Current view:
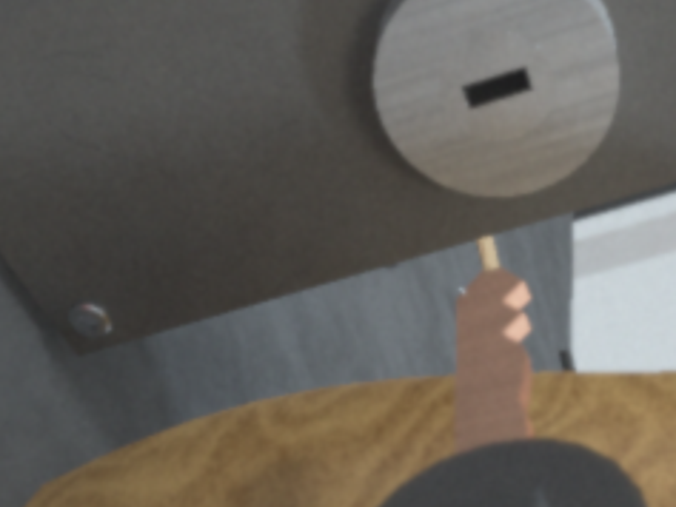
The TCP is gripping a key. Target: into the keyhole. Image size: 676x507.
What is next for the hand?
Tilt the key's rear end 4 degrees toward the viewer, pivoting on its leading end. Shift the key 1.0 mm to the right and 4.2 mm toward the viewer. Then guide it straight in.
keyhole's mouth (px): [497, 87]
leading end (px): [494, 277]
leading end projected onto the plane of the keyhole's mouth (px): [489, 122]
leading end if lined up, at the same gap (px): [502, 241]
